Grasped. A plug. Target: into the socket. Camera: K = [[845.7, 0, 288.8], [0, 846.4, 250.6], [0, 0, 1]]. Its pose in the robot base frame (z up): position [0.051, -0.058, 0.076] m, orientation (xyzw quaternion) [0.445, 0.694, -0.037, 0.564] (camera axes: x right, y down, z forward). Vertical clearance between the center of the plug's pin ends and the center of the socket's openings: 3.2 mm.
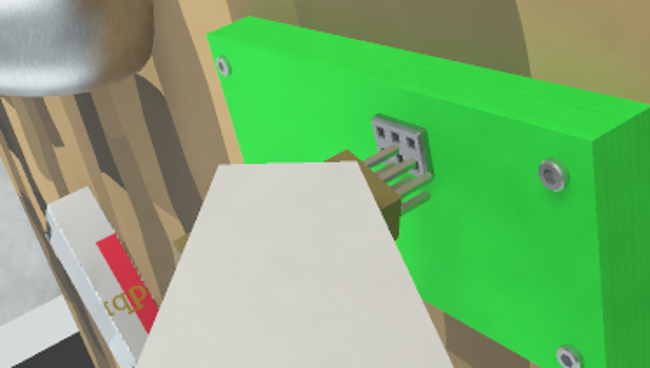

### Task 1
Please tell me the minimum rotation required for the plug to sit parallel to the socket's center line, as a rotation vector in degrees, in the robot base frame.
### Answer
[0, -1, 0]
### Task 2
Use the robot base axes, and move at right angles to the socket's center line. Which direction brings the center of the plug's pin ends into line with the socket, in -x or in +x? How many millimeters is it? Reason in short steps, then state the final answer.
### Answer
Move down in the image ≈ -3.8 mm, along [0.62, 0.79, 0.00]
Move away from the camera ≈ 6.2 mm, along [0.79, -0.62, 0.00]
x: -3.8 × 0.62 + 6.2 × 0.79 = 2.5 mm
Answer: 2.5 mm +x
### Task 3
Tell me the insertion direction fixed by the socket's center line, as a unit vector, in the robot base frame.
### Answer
[0.00, 0.00, -1.00]
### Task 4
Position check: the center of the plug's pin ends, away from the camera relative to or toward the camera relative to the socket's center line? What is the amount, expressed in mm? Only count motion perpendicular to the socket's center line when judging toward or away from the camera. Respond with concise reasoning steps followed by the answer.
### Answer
Tip at (412, 171), socket at (397, 148)
Gap along the axis ≈ 3.2 mm
Pushed straight in, it lands at (430, 161)
Its miss has a component of 22.9 px toward the camera
Scale that way ≈ 3.71 px/mm
Offset = 22.9 / 3.71 = 6.2 mm
Answer: 6.2 mm toward
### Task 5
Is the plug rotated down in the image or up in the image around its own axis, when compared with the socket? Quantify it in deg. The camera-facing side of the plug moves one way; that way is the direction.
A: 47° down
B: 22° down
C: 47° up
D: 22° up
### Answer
B
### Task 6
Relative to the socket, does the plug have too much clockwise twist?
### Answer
Yes.
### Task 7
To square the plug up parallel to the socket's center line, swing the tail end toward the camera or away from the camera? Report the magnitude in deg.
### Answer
1° toward
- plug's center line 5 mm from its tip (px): (384, 187)
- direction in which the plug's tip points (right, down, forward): [0.82, -0.46, 0.35]
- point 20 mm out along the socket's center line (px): (285, 208)
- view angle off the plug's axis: 60°
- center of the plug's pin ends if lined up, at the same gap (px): (380, 157)
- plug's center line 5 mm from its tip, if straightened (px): (384, 186)
